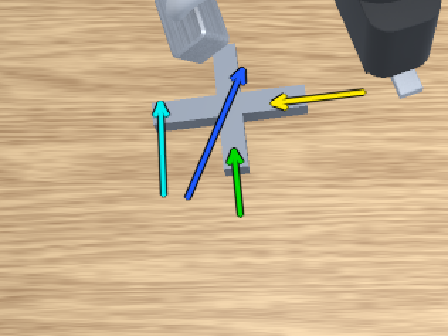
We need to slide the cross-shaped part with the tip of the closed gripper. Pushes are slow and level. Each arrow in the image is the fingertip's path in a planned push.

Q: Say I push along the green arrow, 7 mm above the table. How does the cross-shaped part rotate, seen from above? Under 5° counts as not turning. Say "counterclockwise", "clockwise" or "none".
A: none

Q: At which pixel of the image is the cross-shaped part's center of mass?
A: (230, 108)

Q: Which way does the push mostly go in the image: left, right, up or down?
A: up
